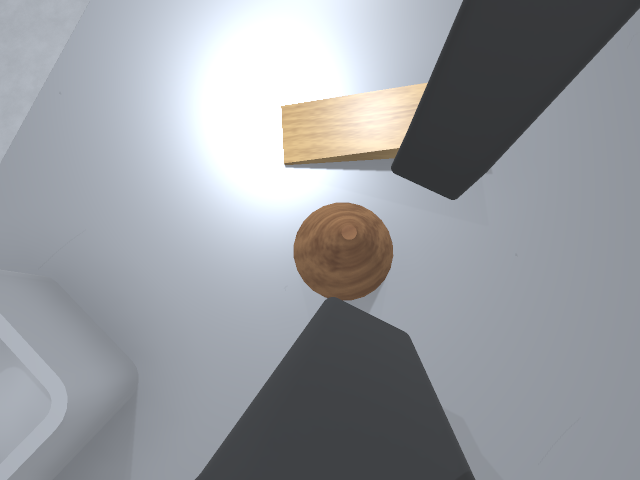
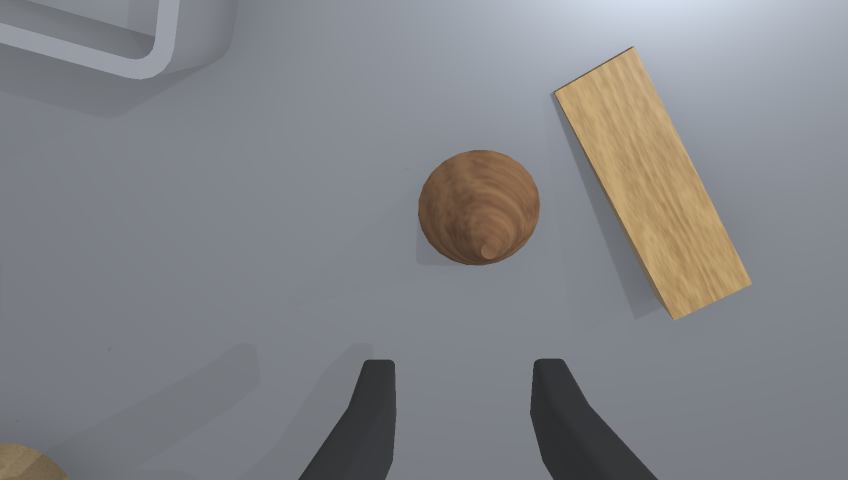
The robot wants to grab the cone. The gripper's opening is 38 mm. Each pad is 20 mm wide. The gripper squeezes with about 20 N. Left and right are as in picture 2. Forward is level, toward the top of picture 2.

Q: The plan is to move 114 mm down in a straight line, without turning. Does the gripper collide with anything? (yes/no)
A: yes
